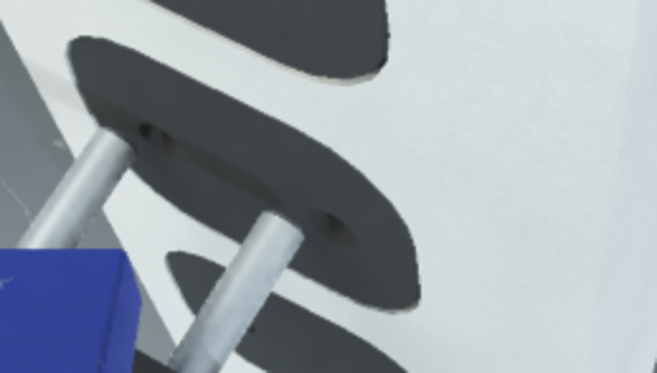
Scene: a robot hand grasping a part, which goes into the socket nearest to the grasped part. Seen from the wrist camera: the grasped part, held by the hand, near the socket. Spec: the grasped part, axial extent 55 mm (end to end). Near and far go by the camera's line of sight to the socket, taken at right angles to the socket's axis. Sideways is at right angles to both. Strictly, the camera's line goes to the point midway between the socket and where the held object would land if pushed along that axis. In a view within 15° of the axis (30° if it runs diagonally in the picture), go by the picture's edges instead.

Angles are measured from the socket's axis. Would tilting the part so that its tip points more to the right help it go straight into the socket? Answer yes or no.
yes
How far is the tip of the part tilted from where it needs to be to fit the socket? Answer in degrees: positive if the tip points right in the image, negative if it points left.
-4°
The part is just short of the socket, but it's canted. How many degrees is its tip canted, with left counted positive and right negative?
+4°
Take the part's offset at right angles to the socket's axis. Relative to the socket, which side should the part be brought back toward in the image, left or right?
Right
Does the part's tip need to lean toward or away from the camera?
It needs to lean away from the camera.
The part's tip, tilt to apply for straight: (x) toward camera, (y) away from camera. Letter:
y
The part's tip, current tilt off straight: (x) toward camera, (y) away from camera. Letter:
x
